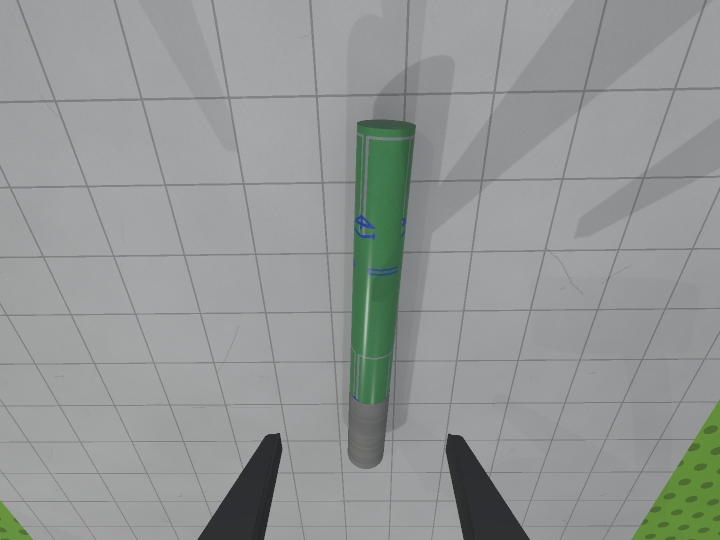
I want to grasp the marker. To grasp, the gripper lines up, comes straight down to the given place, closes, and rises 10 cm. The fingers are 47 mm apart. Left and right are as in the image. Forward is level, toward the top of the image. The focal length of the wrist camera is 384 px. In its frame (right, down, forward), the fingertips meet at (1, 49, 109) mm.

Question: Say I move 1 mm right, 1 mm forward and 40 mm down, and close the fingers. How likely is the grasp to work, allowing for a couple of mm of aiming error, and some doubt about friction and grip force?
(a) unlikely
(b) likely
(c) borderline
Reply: b

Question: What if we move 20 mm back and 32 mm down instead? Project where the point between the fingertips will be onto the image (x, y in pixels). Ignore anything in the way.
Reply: (363, 400)

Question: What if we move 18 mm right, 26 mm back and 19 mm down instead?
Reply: (412, 442)
